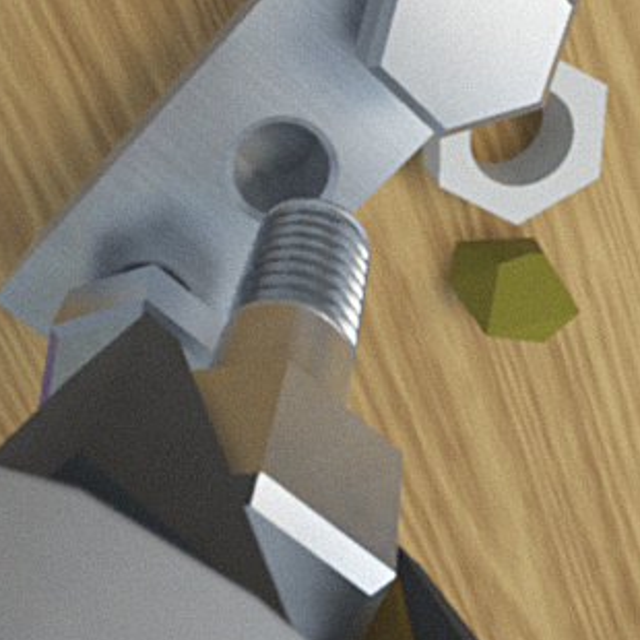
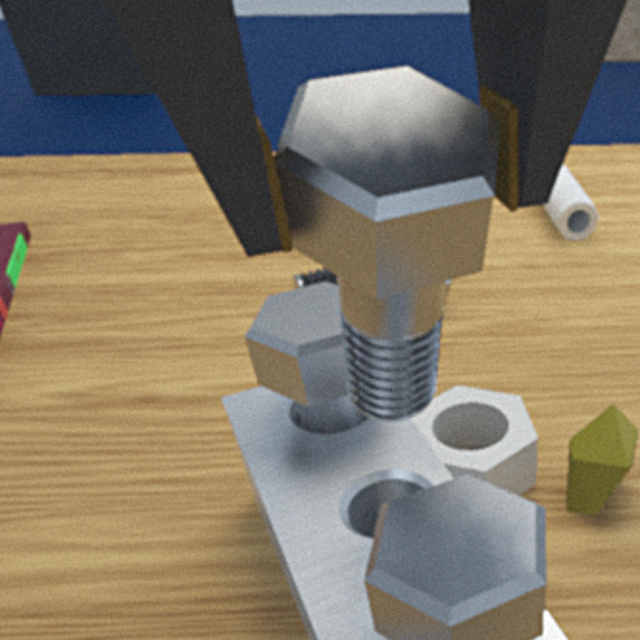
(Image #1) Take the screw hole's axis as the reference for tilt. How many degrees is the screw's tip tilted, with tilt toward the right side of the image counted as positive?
15°

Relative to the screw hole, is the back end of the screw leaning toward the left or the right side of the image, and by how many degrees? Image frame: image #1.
Toward the left side, 15 degrees

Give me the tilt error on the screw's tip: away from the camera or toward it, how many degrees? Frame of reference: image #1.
Toward the camera, 11°

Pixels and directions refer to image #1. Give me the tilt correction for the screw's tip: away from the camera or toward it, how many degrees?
Away from the camera, 11°

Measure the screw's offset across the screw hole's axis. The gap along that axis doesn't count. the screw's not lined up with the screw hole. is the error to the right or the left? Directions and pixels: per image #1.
to the right

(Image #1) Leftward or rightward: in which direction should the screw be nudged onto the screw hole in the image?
Leftward

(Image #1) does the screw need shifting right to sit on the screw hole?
no

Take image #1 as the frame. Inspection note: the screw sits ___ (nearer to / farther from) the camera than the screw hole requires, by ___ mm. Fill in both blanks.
Farther from, 3 mm

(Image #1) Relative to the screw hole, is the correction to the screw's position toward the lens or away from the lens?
Toward the lens
